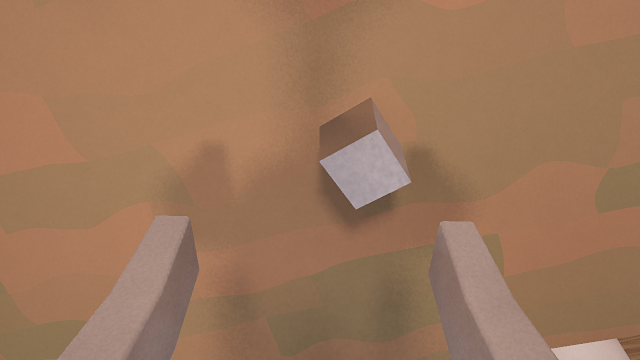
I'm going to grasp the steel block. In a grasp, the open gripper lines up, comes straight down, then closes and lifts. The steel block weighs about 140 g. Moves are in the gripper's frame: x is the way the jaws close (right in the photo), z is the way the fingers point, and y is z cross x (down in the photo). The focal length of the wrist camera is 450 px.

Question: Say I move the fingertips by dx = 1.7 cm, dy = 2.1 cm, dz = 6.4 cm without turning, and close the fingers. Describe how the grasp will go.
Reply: A finger catches its edge, and pushes it aside.
